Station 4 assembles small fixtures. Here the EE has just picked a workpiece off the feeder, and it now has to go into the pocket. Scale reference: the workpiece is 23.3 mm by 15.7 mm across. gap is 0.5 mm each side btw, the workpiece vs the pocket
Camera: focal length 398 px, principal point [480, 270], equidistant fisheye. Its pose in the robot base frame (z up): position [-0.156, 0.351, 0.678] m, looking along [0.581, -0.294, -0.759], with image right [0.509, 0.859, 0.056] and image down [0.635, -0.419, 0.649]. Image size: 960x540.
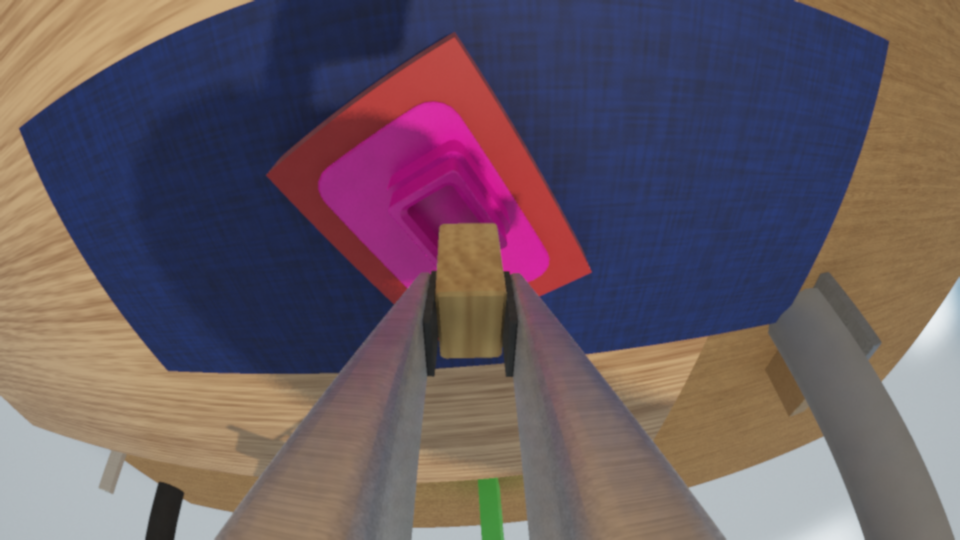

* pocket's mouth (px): [449, 228]
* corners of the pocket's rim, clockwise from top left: [404, 213], [450, 186], [492, 243], [448, 265]
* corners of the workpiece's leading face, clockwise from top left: [442, 224], [494, 224], [491, 283], [445, 284]
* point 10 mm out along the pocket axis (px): [449, 248]
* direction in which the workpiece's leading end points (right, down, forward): [-0.04, -0.64, 0.77]
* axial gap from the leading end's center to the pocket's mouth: 10.3 mm
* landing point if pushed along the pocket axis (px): [467, 235]
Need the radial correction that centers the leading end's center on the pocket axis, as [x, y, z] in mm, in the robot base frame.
[-5.1, -3.2, 0.0]
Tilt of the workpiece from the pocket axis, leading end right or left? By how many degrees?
right, 0.7°
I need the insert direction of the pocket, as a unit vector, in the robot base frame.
[0.00, 0.00, -1.00]
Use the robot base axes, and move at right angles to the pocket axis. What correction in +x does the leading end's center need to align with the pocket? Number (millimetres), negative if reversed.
-5.1
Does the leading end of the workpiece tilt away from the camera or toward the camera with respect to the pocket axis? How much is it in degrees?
away, 0.8°
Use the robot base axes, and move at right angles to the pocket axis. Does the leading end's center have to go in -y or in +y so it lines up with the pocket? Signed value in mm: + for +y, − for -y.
-3.2
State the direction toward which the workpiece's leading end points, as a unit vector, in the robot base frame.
[0.02, 0.00, -1.00]
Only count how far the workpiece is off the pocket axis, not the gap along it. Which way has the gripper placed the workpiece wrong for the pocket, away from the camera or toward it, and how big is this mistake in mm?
Away from the camera, 2.7 mm.
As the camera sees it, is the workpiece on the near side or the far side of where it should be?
the far side
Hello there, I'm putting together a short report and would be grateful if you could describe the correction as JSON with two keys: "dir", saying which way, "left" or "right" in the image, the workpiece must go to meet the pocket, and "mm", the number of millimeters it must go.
{"dir": "left", "mm": 5.4}
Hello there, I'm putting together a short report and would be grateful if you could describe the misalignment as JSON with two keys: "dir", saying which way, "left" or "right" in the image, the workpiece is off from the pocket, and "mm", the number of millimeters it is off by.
{"dir": "right", "mm": 5.4}
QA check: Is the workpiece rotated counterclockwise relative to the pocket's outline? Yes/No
No
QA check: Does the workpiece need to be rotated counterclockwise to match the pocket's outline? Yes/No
Yes
